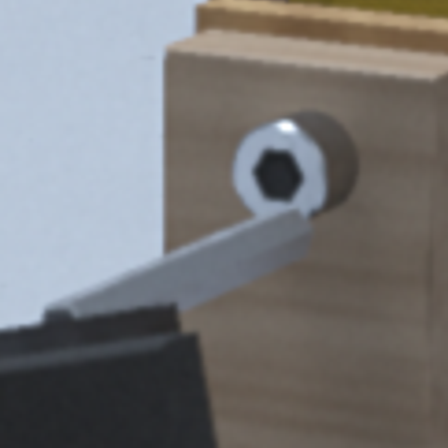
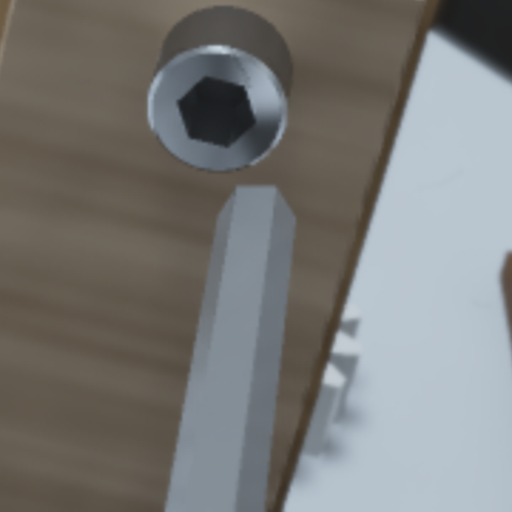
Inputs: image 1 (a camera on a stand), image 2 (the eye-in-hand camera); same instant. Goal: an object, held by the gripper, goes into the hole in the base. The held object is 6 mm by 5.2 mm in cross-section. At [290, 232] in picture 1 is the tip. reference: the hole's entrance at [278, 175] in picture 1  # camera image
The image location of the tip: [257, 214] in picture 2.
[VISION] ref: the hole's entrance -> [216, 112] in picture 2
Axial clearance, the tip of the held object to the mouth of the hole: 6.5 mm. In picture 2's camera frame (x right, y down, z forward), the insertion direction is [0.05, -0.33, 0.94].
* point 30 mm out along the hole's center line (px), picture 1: [140, 230]
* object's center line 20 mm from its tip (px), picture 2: [236, 360]
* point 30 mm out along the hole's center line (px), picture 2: [175, 318]
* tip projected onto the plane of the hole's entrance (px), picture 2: [263, 174]
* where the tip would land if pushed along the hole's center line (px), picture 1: [318, 220]
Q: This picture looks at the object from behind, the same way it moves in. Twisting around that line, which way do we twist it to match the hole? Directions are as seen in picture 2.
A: Clockwise.
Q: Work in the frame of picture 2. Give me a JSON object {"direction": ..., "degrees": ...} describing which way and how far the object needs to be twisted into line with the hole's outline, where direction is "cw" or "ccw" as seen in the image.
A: {"direction": "cw", "degrees": 14.5}
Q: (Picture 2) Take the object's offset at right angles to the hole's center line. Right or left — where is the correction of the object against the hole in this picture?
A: Left
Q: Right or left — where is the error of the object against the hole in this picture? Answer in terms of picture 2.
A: Right
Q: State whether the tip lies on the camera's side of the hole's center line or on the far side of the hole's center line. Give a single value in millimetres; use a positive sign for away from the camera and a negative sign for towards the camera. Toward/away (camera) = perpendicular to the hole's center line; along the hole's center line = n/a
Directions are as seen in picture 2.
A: 4.7
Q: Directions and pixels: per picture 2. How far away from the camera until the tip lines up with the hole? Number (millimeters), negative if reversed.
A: -4.7
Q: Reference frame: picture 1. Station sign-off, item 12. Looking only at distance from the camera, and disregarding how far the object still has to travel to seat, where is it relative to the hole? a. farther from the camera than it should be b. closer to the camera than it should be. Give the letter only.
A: b
